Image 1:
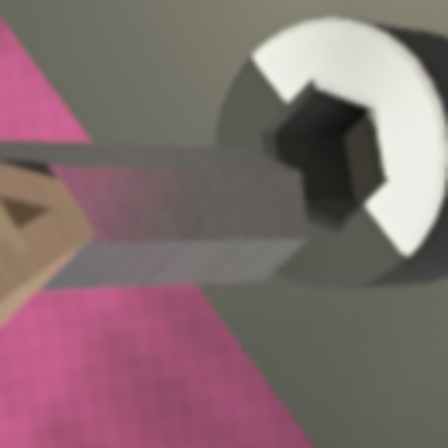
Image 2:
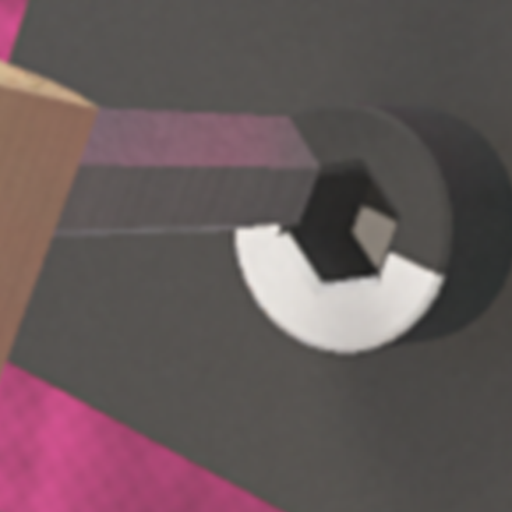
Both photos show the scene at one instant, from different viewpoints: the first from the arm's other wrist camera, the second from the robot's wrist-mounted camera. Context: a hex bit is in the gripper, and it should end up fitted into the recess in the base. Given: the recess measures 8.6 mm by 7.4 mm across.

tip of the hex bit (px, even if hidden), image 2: (270, 173)
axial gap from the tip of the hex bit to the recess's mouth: 6.7 mm

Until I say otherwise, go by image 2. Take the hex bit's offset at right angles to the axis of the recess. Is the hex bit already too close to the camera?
No

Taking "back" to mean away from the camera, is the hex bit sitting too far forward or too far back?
too far back
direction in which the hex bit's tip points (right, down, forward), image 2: [0.45, 0.00, 0.89]
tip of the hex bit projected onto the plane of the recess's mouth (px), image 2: (323, 174)
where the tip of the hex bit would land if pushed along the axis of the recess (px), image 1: (317, 213)
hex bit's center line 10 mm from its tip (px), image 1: (165, 214)
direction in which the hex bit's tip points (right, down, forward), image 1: [0.45, 0.00, 0.89]
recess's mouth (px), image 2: (338, 226)
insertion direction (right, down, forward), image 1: [0.45, 0.00, 0.89]
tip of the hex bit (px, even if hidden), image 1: (259, 214)
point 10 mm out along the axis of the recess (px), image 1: (237, 151)
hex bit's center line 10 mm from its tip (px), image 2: (184, 173)
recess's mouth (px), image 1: (324, 154)
